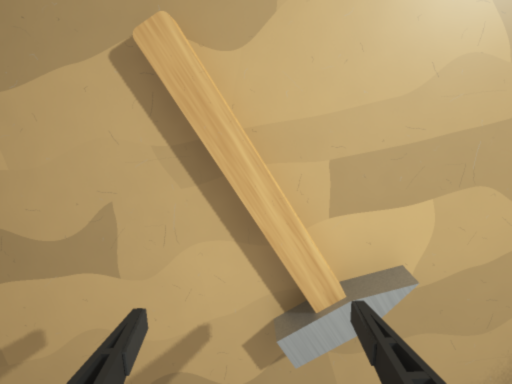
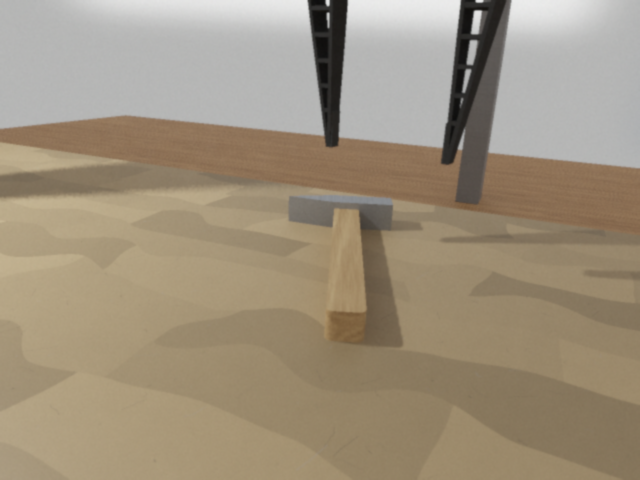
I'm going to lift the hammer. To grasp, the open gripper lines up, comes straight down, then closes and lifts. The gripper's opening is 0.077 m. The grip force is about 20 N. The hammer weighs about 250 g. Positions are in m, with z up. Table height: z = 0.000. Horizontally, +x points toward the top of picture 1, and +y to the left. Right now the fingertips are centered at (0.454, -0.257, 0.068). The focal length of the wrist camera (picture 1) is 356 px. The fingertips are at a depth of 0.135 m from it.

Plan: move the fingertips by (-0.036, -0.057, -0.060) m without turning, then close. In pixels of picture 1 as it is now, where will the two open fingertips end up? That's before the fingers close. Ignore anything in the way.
(280, 307) and (413, 303)

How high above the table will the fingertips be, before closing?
0.009 m

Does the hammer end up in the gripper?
Yes

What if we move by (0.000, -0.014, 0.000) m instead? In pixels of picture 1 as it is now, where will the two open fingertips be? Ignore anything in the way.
(185, 317) and (386, 310)

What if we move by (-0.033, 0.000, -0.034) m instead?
(171, 334) and (325, 328)

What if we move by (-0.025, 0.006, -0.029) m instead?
(155, 327) and (317, 321)

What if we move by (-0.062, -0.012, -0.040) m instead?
(199, 374) and (343, 368)
